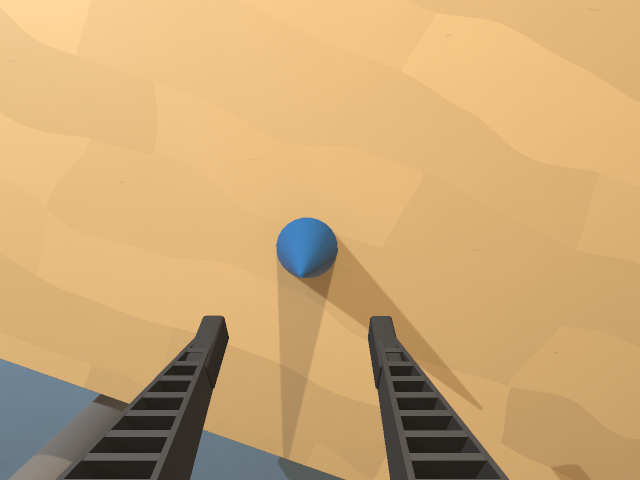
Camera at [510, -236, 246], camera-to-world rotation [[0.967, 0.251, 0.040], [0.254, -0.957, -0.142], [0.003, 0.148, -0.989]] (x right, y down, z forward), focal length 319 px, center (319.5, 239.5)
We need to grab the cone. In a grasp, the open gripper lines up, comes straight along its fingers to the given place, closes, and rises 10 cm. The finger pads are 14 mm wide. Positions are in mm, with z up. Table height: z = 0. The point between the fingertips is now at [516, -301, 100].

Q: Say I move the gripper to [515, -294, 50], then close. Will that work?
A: No

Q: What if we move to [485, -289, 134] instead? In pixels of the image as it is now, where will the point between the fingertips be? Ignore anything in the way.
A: [216, 314]

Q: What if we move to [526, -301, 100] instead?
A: [317, 332]

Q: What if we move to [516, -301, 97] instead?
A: [298, 324]

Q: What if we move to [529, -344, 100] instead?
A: [300, 413]

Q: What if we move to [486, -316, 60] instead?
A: [247, 310]

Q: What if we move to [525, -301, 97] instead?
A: [316, 329]

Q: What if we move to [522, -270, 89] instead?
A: [325, 265]

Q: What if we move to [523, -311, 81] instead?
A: [307, 333]
